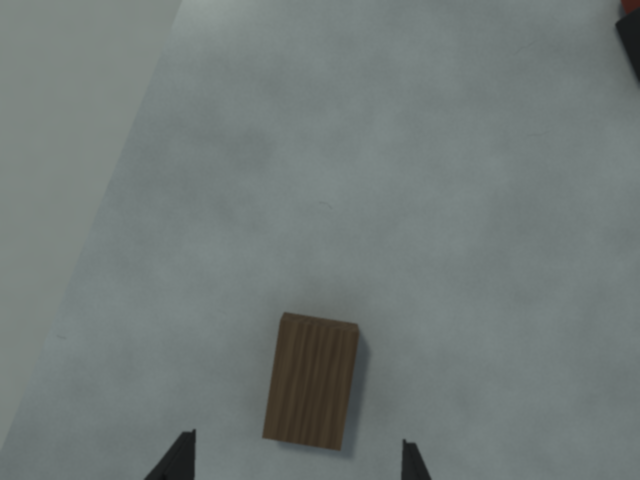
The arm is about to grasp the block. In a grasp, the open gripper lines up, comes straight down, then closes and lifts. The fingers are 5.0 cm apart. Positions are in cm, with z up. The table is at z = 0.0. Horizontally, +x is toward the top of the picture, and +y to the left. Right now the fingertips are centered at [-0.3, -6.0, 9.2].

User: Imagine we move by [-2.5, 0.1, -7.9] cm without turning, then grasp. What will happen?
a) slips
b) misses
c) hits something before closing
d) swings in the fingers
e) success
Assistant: e

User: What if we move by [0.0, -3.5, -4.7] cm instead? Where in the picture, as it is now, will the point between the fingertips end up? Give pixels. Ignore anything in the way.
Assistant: [414, 399]
